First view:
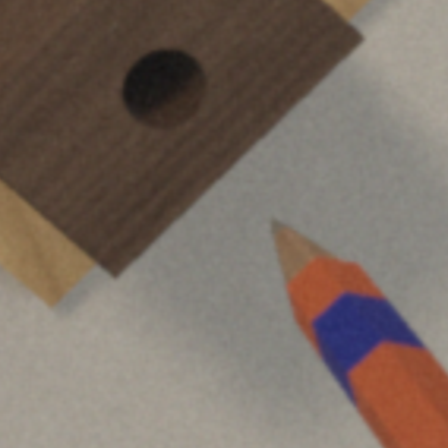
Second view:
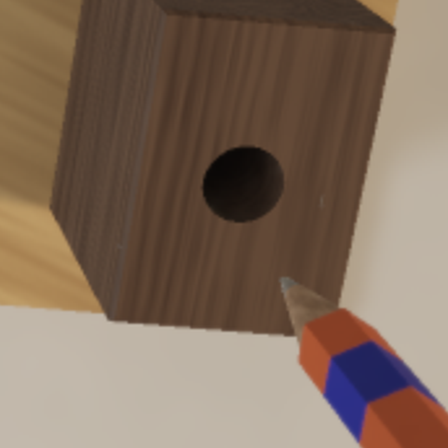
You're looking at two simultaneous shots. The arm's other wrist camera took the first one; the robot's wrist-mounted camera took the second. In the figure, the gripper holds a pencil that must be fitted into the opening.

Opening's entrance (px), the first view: (164, 88)
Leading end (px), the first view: (273, 222)
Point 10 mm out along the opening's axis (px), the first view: (187, 118)
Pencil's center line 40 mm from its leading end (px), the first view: (423, 421)
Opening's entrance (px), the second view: (243, 184)
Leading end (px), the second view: (284, 280)
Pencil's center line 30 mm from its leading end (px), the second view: (388, 410)
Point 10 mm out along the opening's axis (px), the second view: (268, 214)
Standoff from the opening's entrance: 31.0 mm
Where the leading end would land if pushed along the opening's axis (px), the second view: (204, 177)
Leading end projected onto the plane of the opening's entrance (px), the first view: (190, 118)

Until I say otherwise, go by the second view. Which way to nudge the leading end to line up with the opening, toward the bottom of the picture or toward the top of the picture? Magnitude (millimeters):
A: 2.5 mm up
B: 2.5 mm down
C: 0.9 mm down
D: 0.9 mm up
C

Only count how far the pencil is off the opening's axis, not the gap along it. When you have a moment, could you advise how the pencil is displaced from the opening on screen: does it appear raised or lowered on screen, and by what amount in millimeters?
Raised, 0.9 mm

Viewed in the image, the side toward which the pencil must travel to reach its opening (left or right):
Right

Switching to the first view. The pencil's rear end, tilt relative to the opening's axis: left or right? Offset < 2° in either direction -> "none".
none
